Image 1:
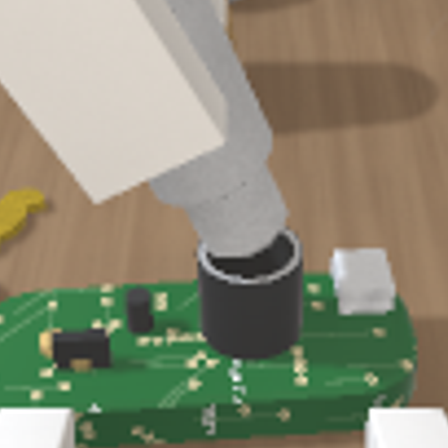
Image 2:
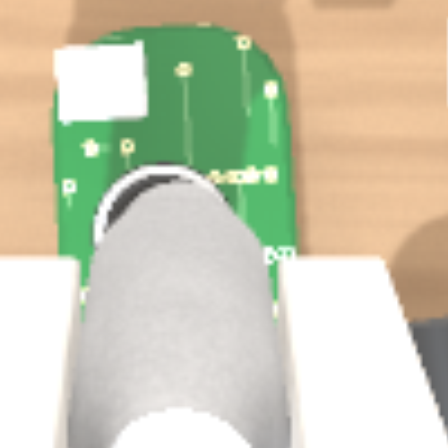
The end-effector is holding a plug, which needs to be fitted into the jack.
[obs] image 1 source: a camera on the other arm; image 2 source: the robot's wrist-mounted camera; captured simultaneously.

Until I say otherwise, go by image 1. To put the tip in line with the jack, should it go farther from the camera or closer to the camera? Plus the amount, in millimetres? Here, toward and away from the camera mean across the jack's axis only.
farther, 1.8 mm
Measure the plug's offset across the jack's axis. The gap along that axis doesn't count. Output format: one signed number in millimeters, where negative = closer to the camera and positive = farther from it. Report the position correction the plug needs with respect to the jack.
1.8
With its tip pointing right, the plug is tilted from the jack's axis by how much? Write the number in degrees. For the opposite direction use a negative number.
22
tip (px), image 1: (250, 236)
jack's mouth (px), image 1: (249, 250)
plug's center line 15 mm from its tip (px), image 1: (209, 156)
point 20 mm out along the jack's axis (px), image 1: (247, 134)
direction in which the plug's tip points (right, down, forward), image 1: [0.40, 0.67, 0.63]
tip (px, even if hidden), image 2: (179, 232)
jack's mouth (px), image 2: (163, 233)
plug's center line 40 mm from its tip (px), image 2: (179, 399)
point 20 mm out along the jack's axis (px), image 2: (158, 231)
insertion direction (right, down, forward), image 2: [0.02, 0.05, 1.00]
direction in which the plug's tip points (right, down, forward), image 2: [0.00, -0.32, 0.95]
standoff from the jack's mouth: 4.0 mm
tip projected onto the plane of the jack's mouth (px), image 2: (179, 233)
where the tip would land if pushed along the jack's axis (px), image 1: (250, 258)
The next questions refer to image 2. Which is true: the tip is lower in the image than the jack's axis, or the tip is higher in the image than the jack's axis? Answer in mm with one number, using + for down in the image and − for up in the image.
-0.1
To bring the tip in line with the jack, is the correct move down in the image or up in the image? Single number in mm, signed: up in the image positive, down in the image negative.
-0.1
